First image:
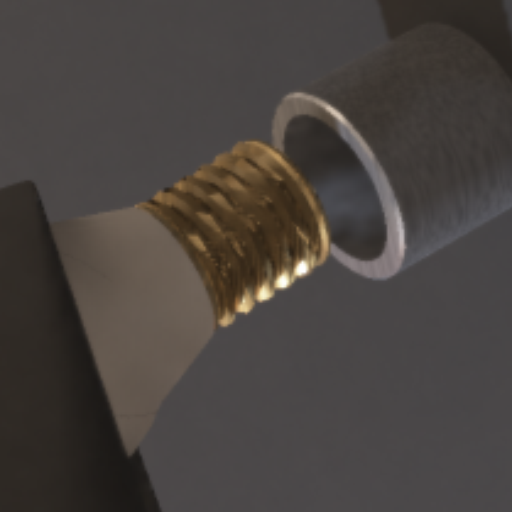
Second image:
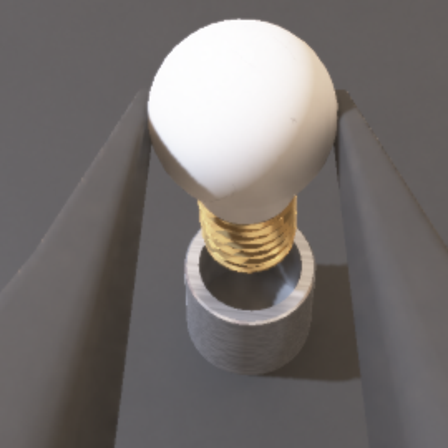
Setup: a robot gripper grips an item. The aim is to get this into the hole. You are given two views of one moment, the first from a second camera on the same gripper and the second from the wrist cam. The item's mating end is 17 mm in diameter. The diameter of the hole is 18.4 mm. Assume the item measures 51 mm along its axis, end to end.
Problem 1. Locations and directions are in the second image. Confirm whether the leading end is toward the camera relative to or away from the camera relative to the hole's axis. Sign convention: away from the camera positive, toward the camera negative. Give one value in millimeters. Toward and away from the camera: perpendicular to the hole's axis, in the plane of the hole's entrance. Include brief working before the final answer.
The second image: leading end at (249, 233), hole at (250, 263)
The first image: leading end at (286, 200), hole at (333, 188)
Let g be the gap along the axis, d the offset away from the second image's camera, and s the offset to the right in the second image
s ≈ -0.4 mm
In the second image it looks 5.4 mm out along the axis: 0.51 g + 0.86 d = 5.4
In the first image it looks 5.2 mm out along the axis: 0.9 g + 0.39 d - 0.2 s = 5.2
Solving: g = 4.0 mm, d = 3.9 mm
Final answer: 3.9
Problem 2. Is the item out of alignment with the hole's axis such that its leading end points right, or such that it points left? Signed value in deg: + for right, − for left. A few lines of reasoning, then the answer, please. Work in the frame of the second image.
Leading end at (249, 233)
50 mm back along its center line: (239, 58)
If it were straight, that would be at (254, 53)
The difference has a component of 14.5 px left
At about 6.71 px/mm, that's 14.5 / 6.71 = 2.2 mm
Its rear end leans asin(2.2 / 50) = 3° that way, so its leading end points right
Final answer: 3
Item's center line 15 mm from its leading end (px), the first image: (181, 265)
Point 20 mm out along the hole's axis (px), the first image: (187, 268)
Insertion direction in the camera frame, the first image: [0.84, -0.43, 0.32]
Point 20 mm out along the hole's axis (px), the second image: (252, 201)
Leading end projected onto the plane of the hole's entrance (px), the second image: (248, 245)
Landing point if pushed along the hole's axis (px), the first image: (315, 184)
